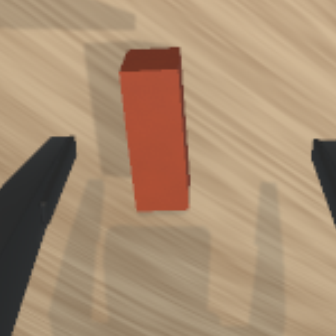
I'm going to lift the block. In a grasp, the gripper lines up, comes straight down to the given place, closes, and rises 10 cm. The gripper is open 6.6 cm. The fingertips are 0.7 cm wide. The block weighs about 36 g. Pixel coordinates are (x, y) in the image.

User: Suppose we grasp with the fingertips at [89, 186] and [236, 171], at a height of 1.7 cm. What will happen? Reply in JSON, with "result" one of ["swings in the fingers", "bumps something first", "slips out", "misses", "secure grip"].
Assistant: {"result": "secure grip"}
